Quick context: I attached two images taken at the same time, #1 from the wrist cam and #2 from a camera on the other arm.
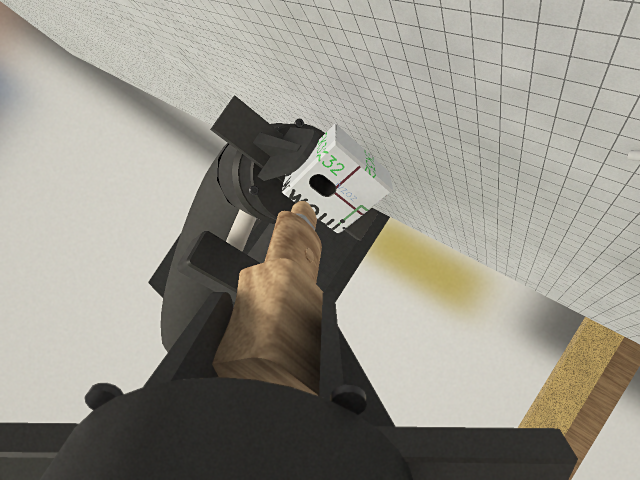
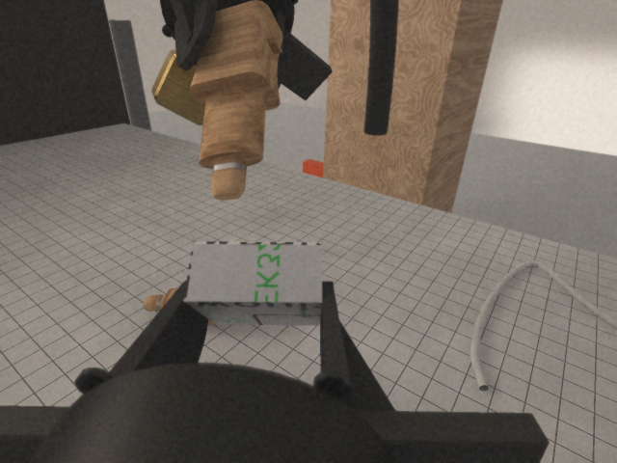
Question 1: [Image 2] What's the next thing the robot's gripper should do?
Tilt the gripped piece's tail end 8° away from the camera, pivoting on its tip. Twist it 18° counterclockwise, as seen from its tail end. Move the gripped piece 6.3 mm right. Then guide it straight in.
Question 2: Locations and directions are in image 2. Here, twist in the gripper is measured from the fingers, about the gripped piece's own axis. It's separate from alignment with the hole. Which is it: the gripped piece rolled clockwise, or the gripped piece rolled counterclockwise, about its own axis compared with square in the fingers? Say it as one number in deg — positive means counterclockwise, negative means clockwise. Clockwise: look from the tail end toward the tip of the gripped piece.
29
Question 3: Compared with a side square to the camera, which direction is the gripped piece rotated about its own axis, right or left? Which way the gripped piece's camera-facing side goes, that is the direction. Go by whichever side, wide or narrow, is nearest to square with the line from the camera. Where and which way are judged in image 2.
left
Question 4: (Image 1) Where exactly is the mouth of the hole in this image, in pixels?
(322, 185)
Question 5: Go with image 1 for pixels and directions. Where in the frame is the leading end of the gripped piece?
(305, 209)
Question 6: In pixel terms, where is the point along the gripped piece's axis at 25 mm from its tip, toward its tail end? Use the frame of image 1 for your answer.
(294, 261)
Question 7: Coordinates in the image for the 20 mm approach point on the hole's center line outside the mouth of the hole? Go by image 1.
(321, 215)
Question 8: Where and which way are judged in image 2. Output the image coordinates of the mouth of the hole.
(241, 259)
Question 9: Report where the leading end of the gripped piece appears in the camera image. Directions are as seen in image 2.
(227, 196)
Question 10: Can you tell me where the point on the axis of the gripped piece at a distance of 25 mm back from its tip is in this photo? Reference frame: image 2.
(233, 126)
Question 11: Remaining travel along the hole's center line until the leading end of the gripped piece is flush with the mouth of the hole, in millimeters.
20.2 mm
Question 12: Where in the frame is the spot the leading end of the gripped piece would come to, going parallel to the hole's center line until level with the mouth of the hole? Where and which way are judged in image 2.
(220, 257)
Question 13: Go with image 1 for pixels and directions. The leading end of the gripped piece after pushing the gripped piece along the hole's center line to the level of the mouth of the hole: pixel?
(308, 179)
